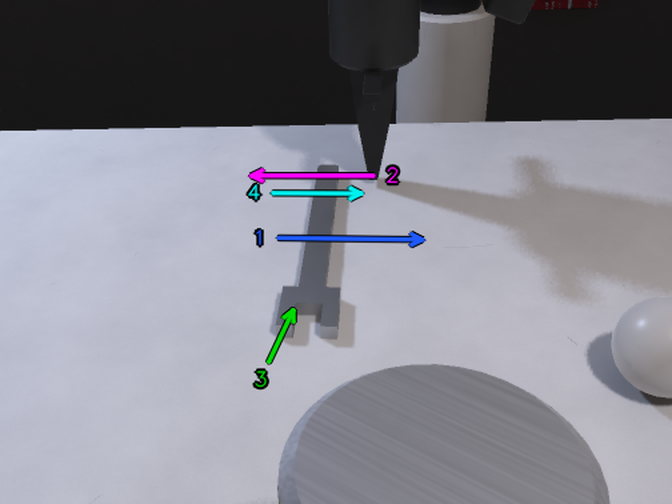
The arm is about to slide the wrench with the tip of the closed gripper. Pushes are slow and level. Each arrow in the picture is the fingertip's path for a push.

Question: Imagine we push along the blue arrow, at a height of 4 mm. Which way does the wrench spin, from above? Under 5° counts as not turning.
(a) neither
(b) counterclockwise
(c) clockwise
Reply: c
